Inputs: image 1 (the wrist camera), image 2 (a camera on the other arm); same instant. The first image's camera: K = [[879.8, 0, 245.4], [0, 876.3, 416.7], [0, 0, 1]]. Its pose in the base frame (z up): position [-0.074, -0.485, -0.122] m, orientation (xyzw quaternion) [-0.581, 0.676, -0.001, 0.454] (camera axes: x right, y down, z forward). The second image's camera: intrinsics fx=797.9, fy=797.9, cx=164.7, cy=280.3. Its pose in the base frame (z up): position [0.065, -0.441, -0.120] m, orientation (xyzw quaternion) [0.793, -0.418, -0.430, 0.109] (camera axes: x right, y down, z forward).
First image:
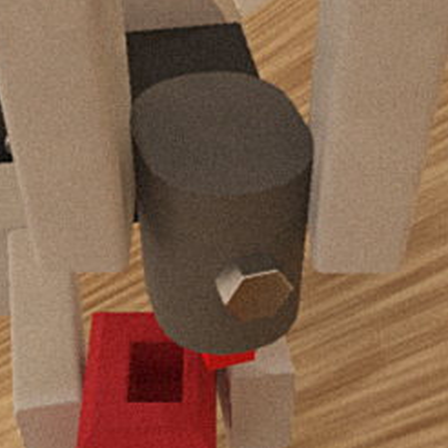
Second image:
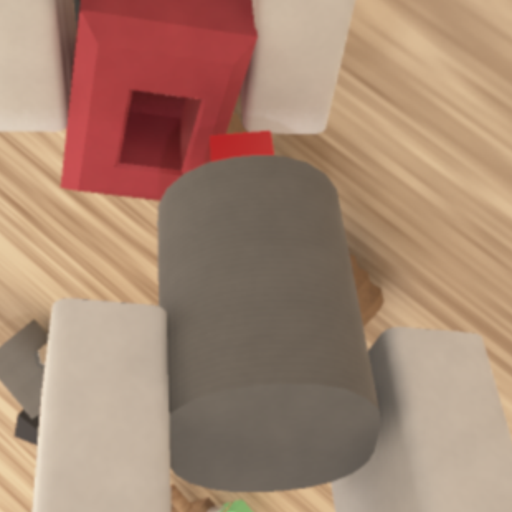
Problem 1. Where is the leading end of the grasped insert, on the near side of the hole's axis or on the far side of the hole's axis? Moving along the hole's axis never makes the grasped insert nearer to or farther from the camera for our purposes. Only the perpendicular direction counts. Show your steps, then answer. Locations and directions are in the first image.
The first image: tip at (220,340), hole at (156,369)
The second image: tip at (241,164), hole at (158,135)
Let g be the gap along the axis, d the offset away from the first image's camera, and s the offset to the right in the first image
s ≈ 9.1 mm
In the first image it looks 3.0 mm out along the axis: 0.66 g + 0.75 d - 0.04 s = 3.0
In the second image it looks 3.1 mm out along the axis: 0.69 g - 0.72 d + 0.07 s = 3.1
Solving: g = 4.3 mm, d = 0.7 mm
Answer: Far side

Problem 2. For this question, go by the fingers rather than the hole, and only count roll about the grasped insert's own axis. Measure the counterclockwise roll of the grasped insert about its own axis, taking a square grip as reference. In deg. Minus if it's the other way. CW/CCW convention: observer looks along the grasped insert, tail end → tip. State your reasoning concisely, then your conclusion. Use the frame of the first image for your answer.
Across its tip, its midline runs from (199,345) to (242,335)
Square in the fingers, that would run from (198,340) to (243,340)
So it's rolled about 17° counterclockwise
Answer: 17

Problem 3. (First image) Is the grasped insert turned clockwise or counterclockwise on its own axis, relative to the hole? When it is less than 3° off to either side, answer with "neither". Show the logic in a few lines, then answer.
Across its tip, its midline runs from (199,345) to (242,335)
Matched to the hole, that would run from (198,340) to (243,340)
So it's rolled about 17° counterclockwise
Answer: Counterclockwise

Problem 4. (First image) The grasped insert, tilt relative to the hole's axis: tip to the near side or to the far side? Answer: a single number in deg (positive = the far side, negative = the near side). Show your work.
If it were straight, the grasped insert would be seen about 43° from end-on
It's seen about 43° from end-on
Its tail end leans 43 - 43 = 0°
Answer: 0

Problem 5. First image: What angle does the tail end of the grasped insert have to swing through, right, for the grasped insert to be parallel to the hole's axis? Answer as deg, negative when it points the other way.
-1

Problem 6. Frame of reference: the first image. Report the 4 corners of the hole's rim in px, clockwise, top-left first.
(131,339), (184,339), (182,400), (126,401)

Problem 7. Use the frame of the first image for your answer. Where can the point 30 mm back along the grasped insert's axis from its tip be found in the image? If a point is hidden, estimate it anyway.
(220,153)

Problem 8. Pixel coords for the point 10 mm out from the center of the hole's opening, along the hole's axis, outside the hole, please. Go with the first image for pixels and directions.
(150,319)

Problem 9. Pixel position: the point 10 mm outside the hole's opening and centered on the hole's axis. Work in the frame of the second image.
(158,202)

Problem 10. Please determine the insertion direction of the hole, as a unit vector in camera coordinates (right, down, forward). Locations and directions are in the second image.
[0.00, -0.81, 0.58]

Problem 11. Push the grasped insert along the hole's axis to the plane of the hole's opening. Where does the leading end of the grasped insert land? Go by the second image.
(239,136)

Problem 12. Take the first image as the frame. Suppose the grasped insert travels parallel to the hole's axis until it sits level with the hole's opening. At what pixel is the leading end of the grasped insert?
(221,361)

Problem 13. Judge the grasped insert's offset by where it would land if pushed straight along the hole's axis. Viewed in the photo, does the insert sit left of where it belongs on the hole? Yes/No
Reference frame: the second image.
No

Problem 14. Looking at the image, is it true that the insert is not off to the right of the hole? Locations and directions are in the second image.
No

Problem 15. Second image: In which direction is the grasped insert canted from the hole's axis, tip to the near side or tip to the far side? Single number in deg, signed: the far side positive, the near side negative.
0
